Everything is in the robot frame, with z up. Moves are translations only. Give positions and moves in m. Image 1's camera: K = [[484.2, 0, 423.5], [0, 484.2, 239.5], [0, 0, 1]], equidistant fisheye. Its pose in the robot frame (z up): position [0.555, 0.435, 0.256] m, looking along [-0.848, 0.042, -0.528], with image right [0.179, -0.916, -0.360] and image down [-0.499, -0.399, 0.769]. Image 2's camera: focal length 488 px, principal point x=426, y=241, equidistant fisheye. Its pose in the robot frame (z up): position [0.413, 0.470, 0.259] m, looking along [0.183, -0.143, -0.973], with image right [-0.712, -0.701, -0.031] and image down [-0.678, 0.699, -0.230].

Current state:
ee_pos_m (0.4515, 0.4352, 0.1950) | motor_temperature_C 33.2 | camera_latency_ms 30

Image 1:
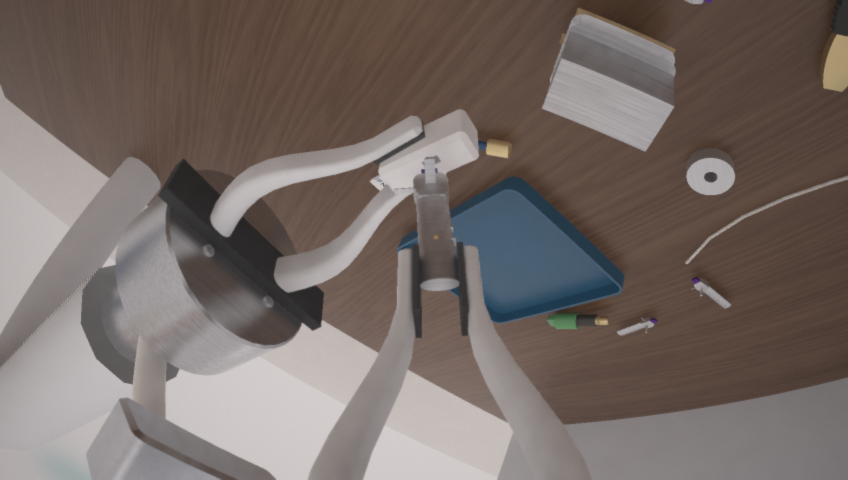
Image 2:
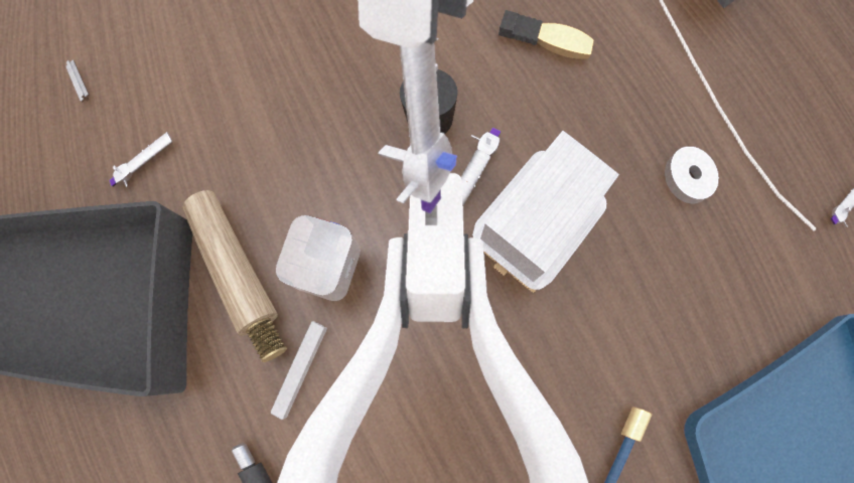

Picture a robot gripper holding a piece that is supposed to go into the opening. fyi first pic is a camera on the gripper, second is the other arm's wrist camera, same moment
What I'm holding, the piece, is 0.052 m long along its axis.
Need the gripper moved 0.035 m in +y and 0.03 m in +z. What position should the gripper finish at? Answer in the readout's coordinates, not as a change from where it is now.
(0.4515, 0.4702, 0.2250)
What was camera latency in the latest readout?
30 ms
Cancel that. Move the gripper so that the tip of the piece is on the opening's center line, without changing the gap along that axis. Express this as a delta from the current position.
(0.0005, -0.0003, -0.0002)
